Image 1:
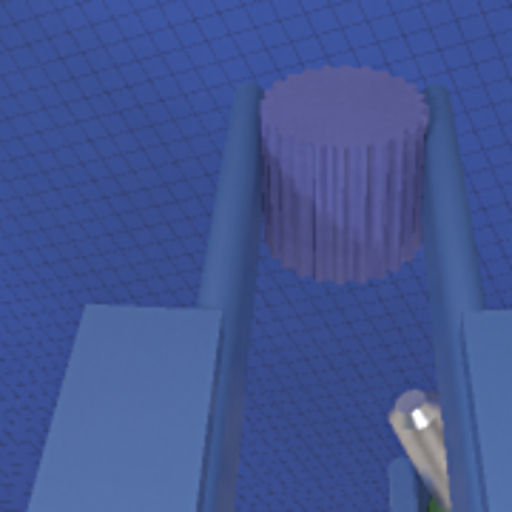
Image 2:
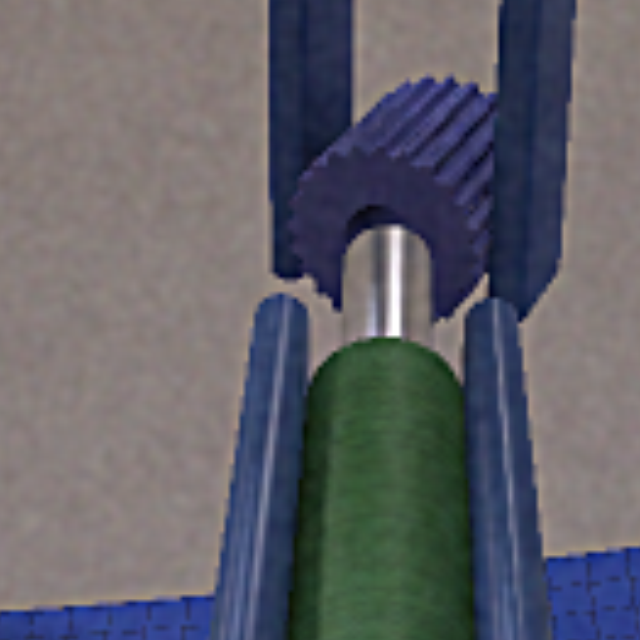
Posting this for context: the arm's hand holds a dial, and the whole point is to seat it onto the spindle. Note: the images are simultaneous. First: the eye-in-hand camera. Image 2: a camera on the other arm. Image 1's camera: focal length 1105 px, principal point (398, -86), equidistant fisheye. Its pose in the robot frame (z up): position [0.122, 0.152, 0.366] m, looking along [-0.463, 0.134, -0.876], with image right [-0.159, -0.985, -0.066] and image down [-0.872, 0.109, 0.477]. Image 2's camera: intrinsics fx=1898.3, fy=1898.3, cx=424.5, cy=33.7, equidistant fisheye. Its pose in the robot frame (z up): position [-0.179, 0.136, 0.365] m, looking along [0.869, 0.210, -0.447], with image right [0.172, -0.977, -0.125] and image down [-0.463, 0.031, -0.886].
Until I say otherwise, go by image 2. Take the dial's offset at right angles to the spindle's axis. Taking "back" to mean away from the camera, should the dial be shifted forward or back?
forward
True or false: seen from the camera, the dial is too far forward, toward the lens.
False
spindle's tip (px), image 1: (410, 401)
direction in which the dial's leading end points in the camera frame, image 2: [-0.36, 0.32, -0.88]
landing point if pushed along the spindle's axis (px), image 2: (377, 358)
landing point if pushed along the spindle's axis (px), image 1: (402, 352)
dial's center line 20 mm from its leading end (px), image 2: (440, 175)
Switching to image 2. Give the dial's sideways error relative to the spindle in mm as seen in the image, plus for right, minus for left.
-0.8 mm
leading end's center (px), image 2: (380, 241)
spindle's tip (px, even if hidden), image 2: (387, 256)
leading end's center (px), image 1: (343, 235)
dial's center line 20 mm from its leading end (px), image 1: (343, 126)
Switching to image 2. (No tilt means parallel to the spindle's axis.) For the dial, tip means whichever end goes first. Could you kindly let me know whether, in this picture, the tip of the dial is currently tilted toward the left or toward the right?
The tip is tilted toward the left.
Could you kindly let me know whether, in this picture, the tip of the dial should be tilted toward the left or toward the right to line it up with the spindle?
The tip should be tilted toward the right.
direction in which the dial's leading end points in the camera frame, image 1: [-0.03, 0.94, 0.34]
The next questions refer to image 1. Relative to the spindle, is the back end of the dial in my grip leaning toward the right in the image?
Yes
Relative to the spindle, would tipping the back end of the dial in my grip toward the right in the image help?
No
